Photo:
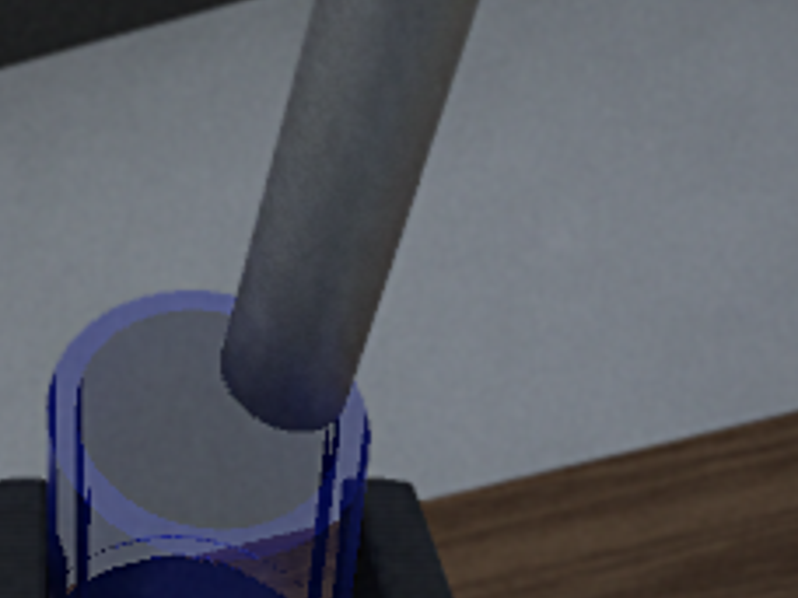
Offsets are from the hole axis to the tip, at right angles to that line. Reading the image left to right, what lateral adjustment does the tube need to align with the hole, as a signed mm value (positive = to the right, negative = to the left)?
-5 mm
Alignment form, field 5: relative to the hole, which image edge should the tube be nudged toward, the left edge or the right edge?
Left edge
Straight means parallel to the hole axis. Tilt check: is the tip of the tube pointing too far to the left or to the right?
left
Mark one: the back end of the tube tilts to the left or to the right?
right
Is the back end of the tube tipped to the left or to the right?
right
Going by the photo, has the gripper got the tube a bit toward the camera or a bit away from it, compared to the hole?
A bit away from the camera, 3 mm.
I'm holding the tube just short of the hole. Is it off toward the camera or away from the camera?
It's off away from the camera.
